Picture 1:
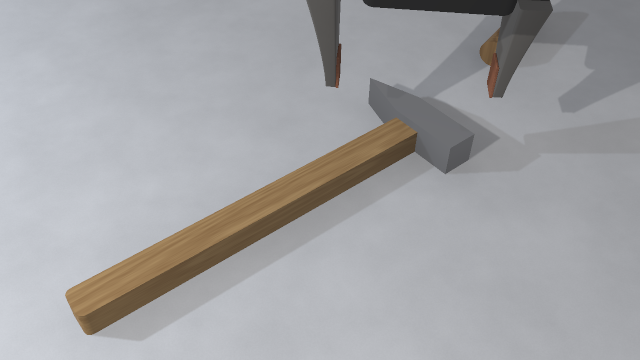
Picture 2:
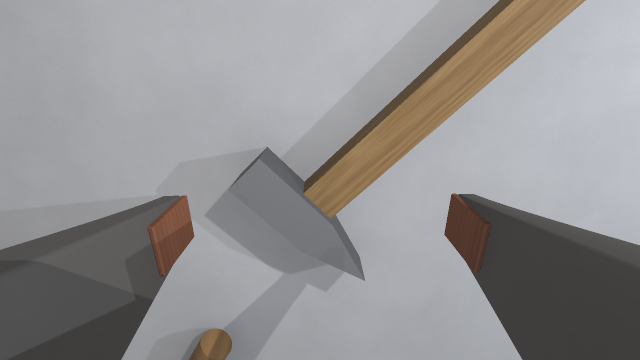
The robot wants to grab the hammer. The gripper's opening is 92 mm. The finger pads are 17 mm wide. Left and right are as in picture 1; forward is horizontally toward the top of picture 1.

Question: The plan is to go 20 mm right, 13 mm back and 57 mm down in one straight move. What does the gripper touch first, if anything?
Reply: The hammer
